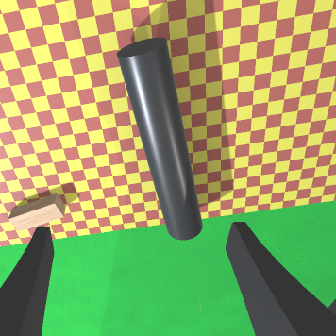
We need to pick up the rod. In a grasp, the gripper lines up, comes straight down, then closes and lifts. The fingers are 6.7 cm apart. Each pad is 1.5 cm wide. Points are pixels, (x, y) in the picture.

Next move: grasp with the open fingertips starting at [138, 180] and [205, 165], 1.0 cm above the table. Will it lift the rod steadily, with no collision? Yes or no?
Yes
